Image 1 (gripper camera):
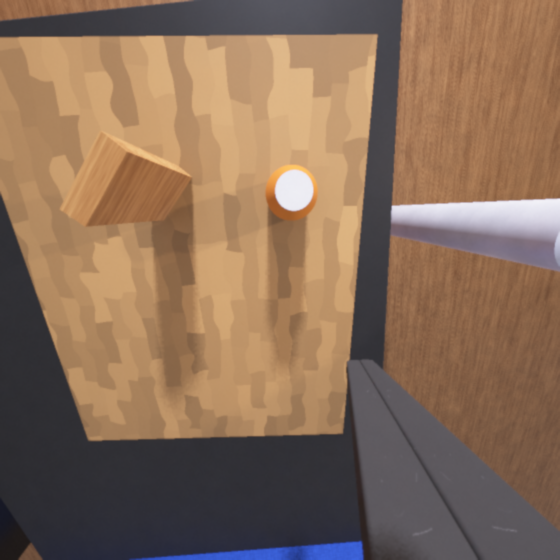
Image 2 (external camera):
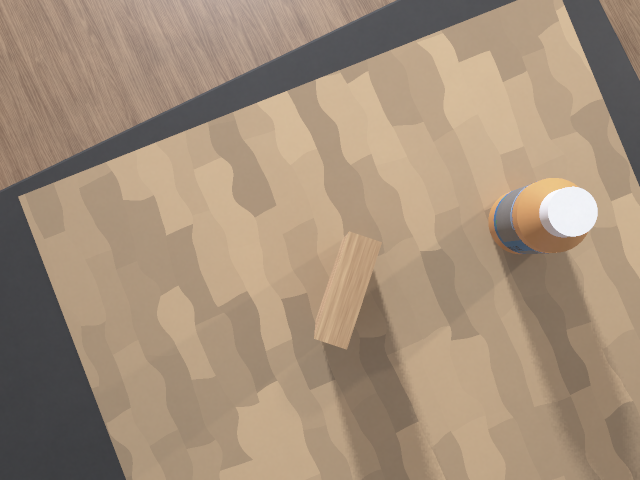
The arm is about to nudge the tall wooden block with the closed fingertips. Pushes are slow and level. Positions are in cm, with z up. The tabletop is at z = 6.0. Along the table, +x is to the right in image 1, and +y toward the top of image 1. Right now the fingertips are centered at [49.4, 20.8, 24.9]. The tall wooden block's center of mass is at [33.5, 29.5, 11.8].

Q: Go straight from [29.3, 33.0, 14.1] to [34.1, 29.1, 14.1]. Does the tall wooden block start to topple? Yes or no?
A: Yes
